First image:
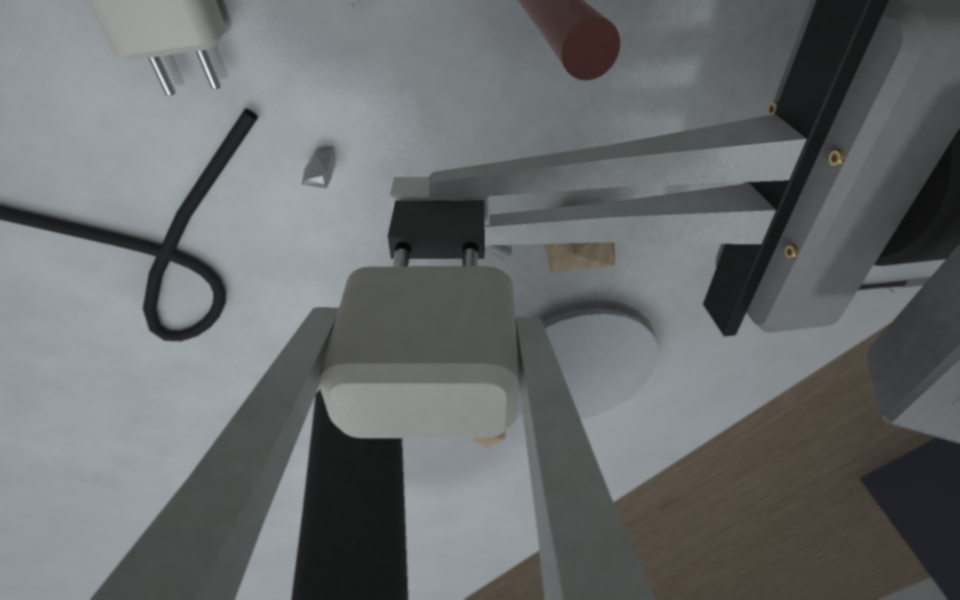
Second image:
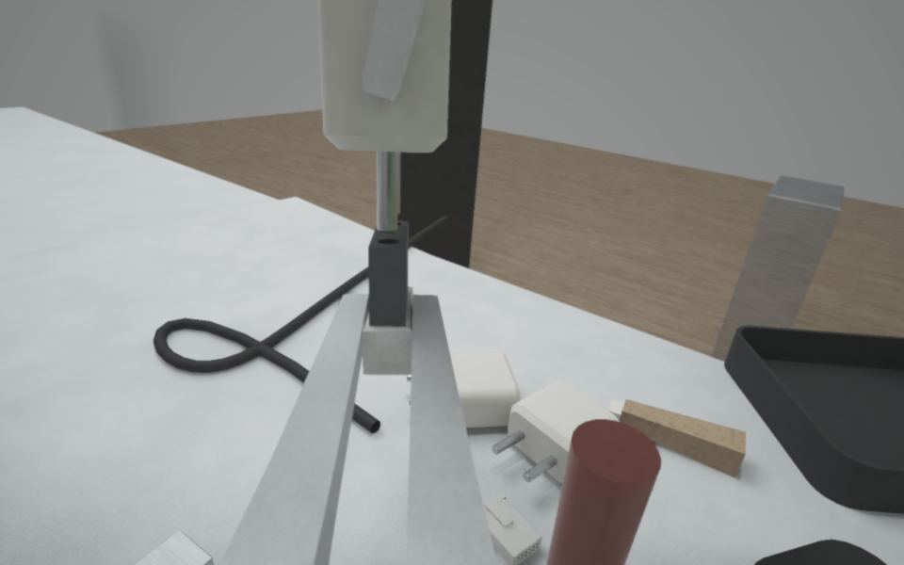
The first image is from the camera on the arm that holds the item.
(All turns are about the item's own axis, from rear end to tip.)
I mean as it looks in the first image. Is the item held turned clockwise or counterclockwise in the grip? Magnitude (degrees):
4° counterclockwise
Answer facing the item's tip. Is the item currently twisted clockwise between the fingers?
Yes
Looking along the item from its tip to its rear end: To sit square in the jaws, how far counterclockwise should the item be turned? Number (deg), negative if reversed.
4
